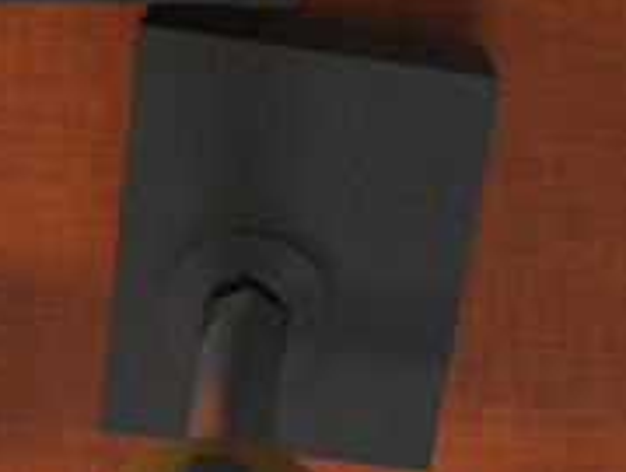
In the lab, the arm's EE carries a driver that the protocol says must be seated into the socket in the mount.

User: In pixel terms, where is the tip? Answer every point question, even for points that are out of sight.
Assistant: (245, 320)
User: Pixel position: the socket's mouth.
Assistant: (245, 317)
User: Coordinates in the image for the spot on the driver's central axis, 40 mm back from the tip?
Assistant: (230, 452)
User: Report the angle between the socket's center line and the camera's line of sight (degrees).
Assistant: 18 degrees
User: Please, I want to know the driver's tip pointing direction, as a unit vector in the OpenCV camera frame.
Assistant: [-0.02, -0.44, 0.90]
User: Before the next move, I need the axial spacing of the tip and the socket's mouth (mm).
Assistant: 1 mm
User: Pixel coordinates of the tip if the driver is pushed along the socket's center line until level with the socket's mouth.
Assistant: (246, 317)
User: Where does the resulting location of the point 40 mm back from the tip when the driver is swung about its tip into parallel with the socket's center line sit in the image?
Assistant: (232, 434)
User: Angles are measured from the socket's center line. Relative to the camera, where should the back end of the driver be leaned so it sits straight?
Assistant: Toward the camera
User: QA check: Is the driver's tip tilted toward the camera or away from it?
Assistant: The tip is tilted 3° toward the camera.
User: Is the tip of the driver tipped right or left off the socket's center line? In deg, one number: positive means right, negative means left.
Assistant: 0
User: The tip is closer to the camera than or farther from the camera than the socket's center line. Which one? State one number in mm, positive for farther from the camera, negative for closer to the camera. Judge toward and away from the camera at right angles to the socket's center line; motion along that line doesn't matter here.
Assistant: 0
